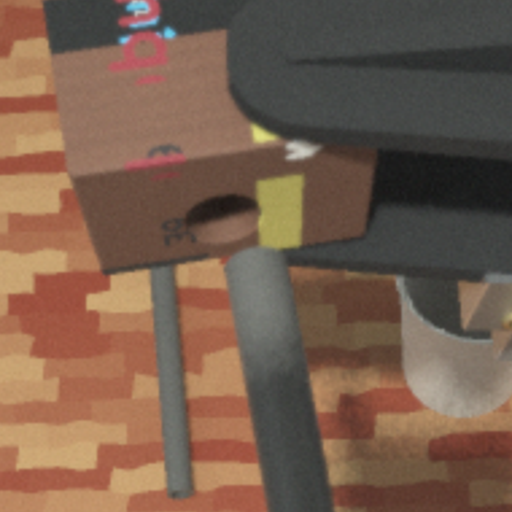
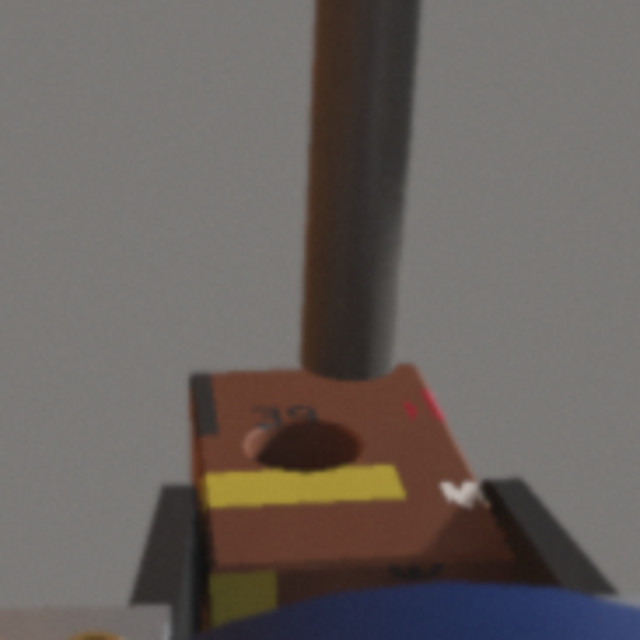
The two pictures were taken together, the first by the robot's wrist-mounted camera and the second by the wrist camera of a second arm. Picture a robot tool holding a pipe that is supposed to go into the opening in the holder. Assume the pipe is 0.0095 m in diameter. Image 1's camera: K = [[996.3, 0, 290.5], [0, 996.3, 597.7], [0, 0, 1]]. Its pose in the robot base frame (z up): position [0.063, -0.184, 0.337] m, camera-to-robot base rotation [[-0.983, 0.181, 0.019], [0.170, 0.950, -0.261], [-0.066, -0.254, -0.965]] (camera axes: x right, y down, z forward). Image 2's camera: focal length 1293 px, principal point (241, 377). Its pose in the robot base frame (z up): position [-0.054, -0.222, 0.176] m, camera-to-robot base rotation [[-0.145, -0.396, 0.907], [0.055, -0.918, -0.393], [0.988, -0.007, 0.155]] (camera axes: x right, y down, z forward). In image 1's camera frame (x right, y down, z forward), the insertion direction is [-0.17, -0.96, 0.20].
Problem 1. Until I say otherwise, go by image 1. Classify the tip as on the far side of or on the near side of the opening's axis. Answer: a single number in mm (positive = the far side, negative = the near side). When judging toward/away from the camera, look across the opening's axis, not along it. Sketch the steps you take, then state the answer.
Image 1: tip at (255, 265), opening at (223, 219)
Image 2: tip at (346, 362), opening at (304, 444)
Let g be the gap along the axis, d the offset away from image 1's camera, and s the offset to the right in image 1
s ≈ 3.5 mm
In image 1 it looks 7.1 mm out along the axis: 0.84 g + 0.54 d - 0.01 s = 7.1
In image 2 it looks 4.2 mm across the axis (right is positive): -0.98 d + 0.19 s = 4.2
Solving: g = 10.8 mm, d = -3.6 mm
Answer: -3.6

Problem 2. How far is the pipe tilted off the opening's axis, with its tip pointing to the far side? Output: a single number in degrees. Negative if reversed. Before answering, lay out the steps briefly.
If it were straight, the pipe would be seen about 60° from end-on
It's seen about 58° from end-on
Its rear end leans 60 - 58 = 2° to the near side, so its tip points to the far side
Answer: 2

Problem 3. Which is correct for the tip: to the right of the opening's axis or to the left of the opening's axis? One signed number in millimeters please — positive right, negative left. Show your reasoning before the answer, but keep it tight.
Tip at (255, 265), opening at (223, 219)
Gap along the axis ≈ 10.7 mm
Pushed straight in, it lands at (243, 202)
Its miss has a component of 23.1 px right
Scale that way ≈ 6.54 px/mm
Offset = 23.1 / 6.54 = 3.5 mm
Answer: 3.5

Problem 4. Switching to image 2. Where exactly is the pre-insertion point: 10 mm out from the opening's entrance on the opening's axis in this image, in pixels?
(305, 357)

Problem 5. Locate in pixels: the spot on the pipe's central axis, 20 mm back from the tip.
(358, 165)

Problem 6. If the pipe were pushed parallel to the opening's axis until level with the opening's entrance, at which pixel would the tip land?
(344, 457)

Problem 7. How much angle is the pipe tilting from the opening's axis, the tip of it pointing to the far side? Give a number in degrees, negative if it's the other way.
0
